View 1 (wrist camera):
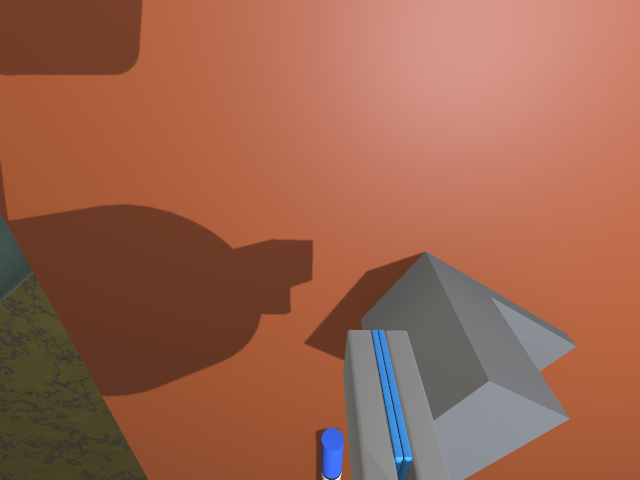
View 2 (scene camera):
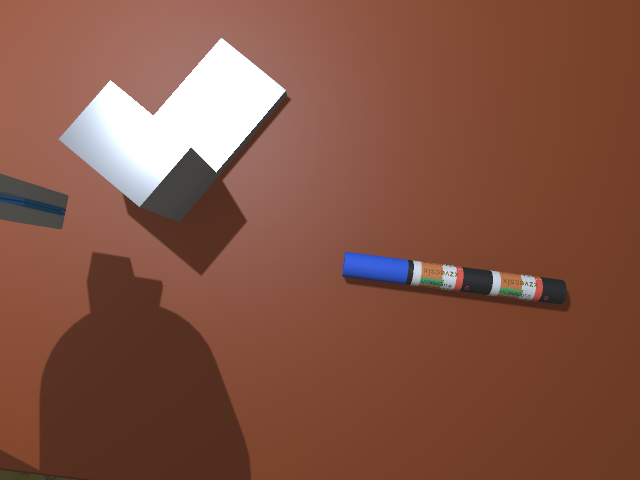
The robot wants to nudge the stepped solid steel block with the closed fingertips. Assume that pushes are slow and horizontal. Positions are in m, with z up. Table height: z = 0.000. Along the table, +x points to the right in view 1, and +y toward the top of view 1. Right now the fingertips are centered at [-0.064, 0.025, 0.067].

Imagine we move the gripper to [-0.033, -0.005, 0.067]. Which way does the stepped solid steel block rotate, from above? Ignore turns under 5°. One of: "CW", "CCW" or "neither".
neither

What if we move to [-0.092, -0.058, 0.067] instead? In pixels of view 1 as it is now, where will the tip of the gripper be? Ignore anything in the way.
[297, 477]

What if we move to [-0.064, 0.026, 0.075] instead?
[377, 372]

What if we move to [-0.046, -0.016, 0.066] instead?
[410, 420]

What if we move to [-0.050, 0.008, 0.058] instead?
[404, 363]

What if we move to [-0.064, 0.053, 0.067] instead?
[381, 286]

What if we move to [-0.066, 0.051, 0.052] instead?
[366, 263]

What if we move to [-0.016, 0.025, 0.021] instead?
[468, 268]
